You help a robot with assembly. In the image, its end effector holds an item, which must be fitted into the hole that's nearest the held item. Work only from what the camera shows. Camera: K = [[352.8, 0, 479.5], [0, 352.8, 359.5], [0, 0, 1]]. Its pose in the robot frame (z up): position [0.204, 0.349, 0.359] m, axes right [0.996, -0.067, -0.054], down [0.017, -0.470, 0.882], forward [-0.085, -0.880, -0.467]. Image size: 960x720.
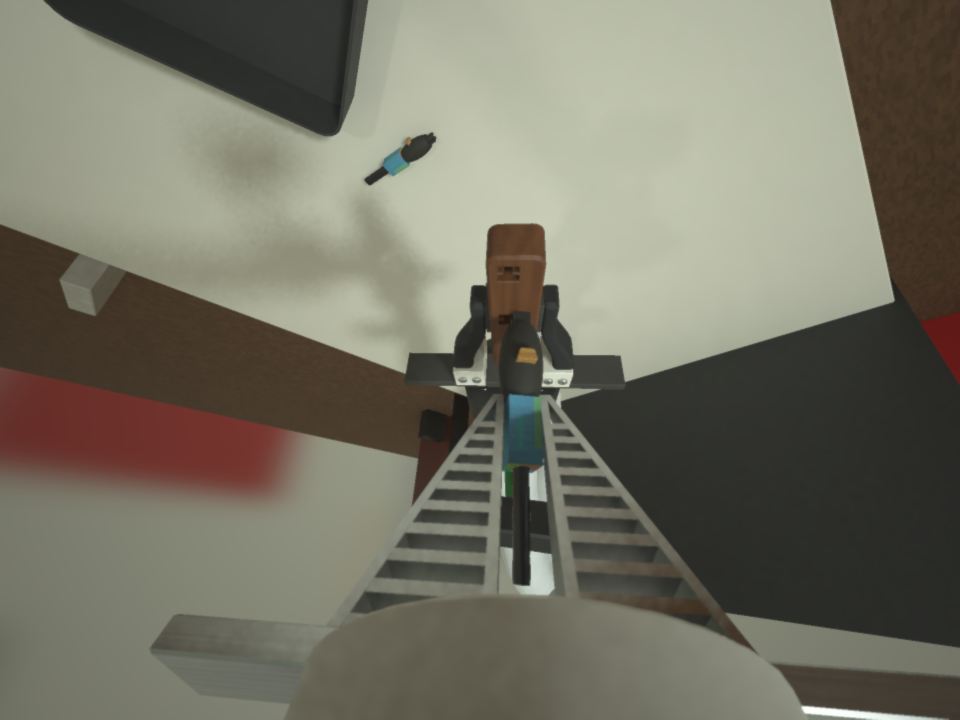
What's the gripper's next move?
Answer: Turn the item 10° counterclockwise, as seen from its tail end. Move the item 5 mm left and 4 mm away from the camera. Then slide it straight in.
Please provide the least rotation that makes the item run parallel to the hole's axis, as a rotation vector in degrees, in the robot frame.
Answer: [0, 0, 0]
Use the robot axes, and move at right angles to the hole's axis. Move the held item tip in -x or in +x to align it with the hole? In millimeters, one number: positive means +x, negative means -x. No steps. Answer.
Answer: -5
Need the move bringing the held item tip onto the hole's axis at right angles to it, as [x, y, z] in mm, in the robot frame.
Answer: [-5.4, -3.7, -0.1]
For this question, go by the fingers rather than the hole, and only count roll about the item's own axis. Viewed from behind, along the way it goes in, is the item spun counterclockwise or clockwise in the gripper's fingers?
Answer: clockwise
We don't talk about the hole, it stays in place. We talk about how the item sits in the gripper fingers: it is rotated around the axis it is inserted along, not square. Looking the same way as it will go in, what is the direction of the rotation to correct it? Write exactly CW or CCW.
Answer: CCW
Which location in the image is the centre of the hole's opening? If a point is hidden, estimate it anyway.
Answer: (507, 320)
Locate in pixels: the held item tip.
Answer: (520, 315)
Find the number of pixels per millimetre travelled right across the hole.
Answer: 2.3
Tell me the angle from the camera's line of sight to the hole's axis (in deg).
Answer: 57
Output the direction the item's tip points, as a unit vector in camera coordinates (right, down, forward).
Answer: [0.05, -0.89, 0.45]
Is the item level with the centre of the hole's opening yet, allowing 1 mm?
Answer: Yes
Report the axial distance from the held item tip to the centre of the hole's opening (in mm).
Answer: 0
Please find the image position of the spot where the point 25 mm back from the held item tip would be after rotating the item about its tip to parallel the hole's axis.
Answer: (520, 369)
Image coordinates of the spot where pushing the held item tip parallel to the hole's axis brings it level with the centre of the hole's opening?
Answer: (520, 315)
